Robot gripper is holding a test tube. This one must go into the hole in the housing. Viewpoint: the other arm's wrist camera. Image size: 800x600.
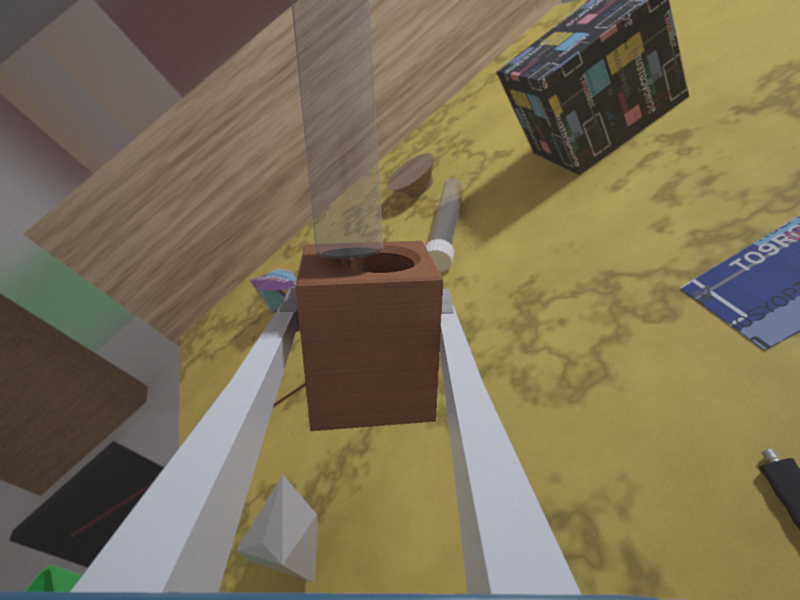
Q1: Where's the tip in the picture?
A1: (349, 252)
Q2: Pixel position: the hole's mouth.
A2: (381, 257)
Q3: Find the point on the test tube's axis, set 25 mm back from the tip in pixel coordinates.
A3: (343, 165)
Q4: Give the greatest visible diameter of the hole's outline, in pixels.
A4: 67
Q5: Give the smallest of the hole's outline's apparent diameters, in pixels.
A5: 23
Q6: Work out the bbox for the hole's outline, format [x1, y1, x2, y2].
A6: [347, 246, 414, 270]
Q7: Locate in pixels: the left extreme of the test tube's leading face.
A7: (319, 254)
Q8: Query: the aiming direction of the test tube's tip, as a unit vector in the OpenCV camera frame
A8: [0.04, 0.96, 0.28]
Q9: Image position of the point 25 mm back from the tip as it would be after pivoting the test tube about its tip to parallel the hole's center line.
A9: (346, 166)
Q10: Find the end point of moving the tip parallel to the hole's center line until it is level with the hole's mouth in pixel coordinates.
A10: (350, 263)
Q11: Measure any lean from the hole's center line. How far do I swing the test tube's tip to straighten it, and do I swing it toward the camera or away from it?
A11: 9°, away from the camera
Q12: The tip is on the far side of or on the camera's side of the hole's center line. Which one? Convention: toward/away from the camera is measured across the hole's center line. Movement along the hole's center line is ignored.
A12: camera's side
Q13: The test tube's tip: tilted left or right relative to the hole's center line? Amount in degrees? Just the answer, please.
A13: 2 deg right
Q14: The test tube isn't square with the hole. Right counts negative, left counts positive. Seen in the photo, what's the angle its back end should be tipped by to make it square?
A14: -2°
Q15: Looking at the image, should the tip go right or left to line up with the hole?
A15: right
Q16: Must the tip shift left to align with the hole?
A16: no
